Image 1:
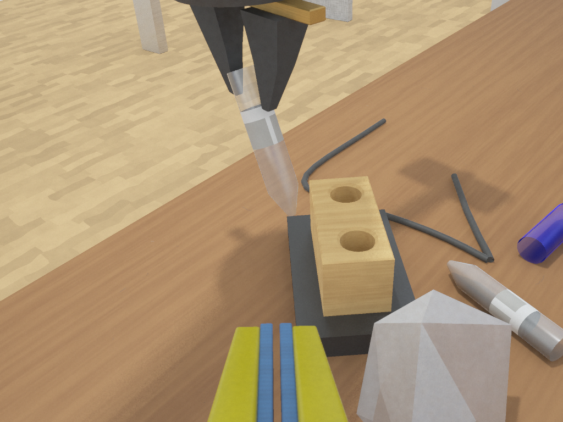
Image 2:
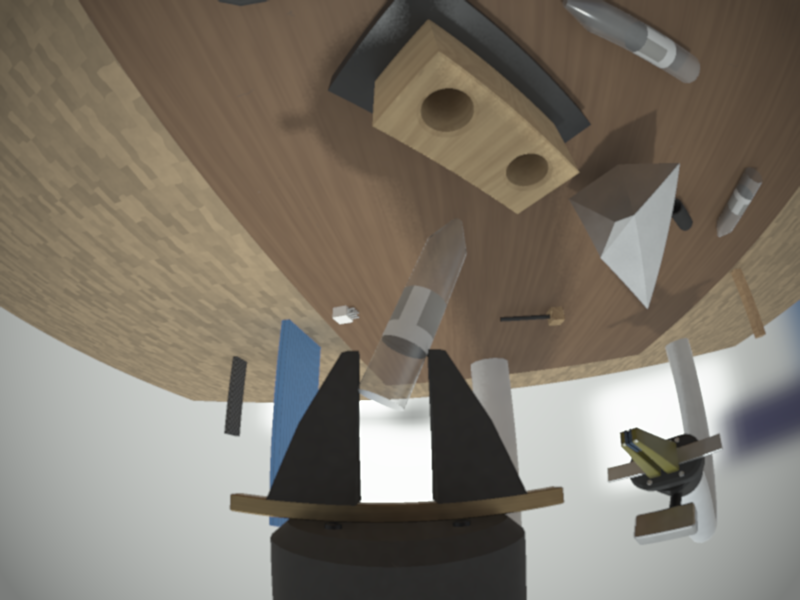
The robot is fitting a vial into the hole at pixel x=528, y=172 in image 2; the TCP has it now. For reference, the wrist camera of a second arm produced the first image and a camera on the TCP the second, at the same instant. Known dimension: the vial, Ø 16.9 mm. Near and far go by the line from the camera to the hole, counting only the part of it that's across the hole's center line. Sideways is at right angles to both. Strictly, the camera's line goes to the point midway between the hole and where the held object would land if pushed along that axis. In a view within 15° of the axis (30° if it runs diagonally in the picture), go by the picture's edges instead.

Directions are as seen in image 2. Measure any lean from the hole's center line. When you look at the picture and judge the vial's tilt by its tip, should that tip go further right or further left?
The tip should go further left.

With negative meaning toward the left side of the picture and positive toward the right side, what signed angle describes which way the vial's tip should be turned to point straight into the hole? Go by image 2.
-22.4°

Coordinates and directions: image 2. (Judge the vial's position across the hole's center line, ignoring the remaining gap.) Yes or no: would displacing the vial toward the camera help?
Yes

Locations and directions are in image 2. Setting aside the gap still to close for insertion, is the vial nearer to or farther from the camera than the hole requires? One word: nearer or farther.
farther

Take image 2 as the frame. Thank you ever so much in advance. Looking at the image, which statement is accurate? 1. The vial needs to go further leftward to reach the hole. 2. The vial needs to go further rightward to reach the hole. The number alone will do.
2
